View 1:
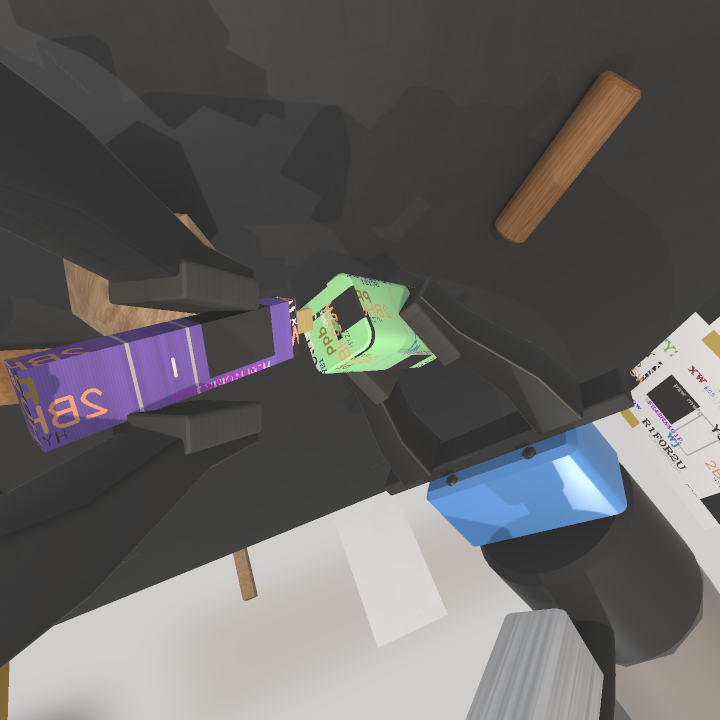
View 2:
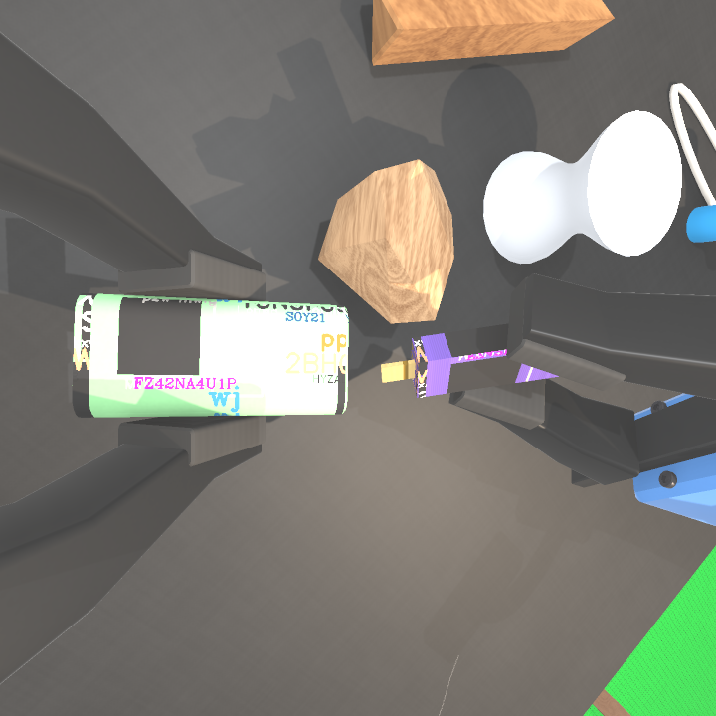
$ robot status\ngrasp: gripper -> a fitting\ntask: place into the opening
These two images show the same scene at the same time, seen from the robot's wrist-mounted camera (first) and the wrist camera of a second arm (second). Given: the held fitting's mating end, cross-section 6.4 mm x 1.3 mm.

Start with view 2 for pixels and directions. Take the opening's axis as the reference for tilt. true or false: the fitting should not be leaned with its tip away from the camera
true
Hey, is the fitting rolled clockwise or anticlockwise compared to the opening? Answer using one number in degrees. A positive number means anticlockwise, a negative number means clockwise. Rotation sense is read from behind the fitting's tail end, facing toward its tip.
-38.5
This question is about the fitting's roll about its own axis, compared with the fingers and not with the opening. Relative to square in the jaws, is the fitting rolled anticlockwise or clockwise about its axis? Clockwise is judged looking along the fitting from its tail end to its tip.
clockwise
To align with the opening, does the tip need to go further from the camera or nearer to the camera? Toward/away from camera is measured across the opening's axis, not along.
nearer
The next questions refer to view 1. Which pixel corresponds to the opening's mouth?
[336, 328]
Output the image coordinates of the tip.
[311, 318]
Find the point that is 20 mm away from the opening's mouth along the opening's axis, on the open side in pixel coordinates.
[286, 325]
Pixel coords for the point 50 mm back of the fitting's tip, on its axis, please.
[132, 373]
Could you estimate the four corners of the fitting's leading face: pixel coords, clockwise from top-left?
[308, 307], [311, 307], [313, 329], [310, 328]
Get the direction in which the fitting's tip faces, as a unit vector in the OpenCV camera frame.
[0.65, -0.29, 0.70]
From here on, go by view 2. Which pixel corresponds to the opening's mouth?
[339, 365]
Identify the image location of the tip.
[381, 373]
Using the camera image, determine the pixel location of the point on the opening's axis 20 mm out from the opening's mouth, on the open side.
[414, 366]
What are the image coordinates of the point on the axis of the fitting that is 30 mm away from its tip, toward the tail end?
[494, 356]
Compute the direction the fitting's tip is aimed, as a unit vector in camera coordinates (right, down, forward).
[-0.99, 0.15, -0.01]
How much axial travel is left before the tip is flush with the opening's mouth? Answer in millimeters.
11.5 mm
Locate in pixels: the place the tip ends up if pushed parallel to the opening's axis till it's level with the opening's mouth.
[338, 373]
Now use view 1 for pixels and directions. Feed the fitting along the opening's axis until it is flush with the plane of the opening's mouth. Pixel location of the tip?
[338, 320]
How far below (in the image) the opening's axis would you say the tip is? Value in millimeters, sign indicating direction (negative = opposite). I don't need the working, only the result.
-2.5
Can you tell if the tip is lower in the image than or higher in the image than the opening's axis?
higher
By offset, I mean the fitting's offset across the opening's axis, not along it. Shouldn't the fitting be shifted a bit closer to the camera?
No
